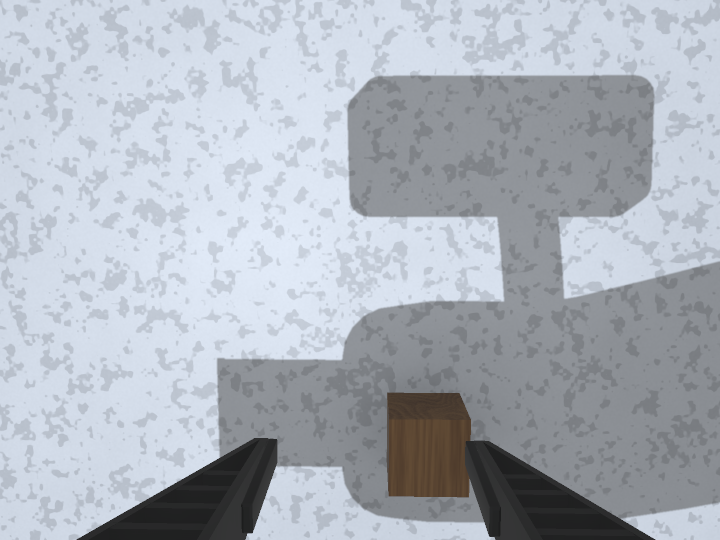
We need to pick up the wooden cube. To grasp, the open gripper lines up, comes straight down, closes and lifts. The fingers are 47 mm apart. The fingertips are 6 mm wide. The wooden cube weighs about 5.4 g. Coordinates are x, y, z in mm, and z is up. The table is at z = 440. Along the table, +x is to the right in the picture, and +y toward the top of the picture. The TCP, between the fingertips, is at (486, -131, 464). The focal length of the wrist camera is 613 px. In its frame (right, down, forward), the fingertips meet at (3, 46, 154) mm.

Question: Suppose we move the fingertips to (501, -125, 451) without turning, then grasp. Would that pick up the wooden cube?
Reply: Yes.
